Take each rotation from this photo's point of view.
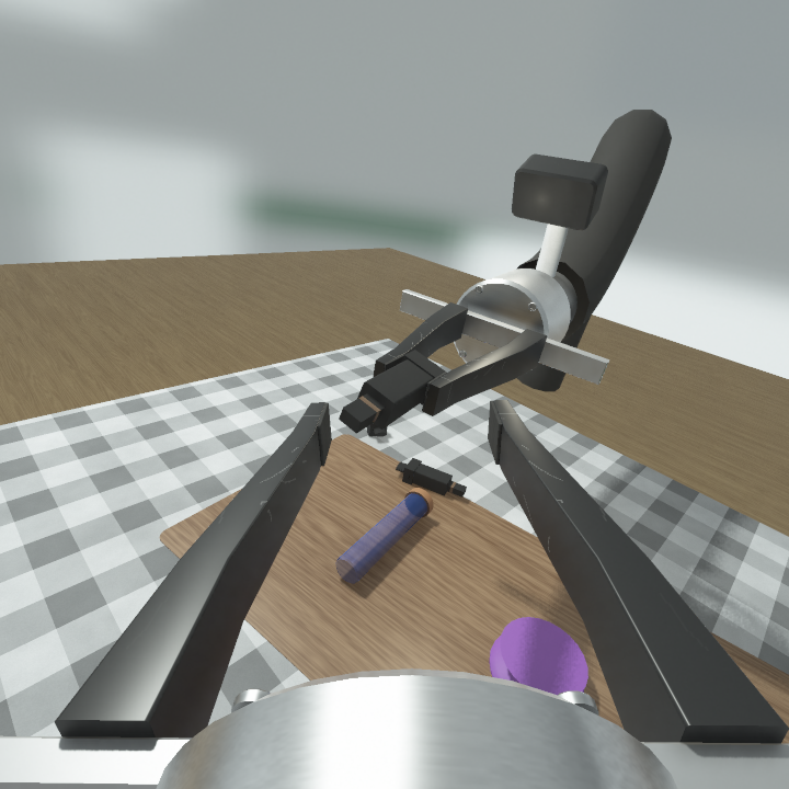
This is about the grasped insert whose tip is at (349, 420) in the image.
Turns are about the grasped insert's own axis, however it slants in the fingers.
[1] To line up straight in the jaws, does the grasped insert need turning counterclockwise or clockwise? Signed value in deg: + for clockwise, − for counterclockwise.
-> -14
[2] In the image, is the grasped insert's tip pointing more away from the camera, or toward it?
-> toward
